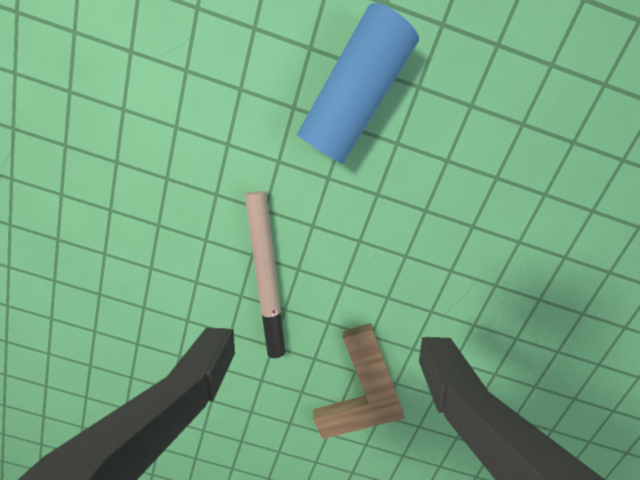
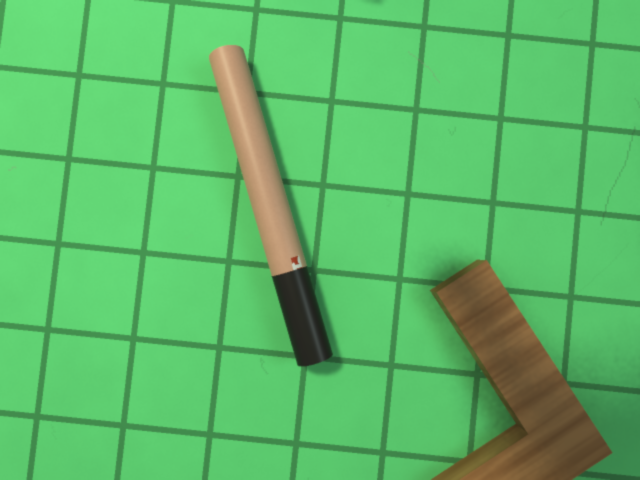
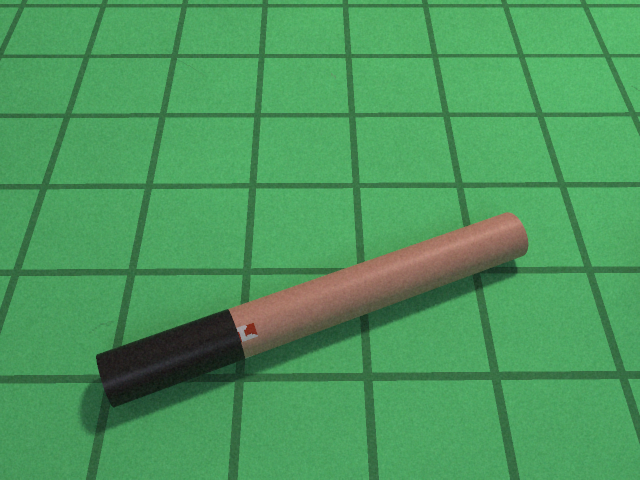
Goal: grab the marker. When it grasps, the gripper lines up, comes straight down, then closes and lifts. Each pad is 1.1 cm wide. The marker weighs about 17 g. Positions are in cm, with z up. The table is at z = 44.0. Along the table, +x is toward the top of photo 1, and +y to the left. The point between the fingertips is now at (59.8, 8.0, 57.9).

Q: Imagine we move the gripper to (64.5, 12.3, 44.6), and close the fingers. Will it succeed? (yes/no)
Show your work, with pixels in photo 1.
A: Open fingertips: (223, 180) and (321, 182)
Their height above the table: 0.6 cm
Way in: clear.
Between the pads: nothing. They close 0.2 cm to the side of it.
Answer: no

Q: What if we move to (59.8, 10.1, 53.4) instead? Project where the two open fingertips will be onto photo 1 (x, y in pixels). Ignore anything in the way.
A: (218, 290) and (356, 295)
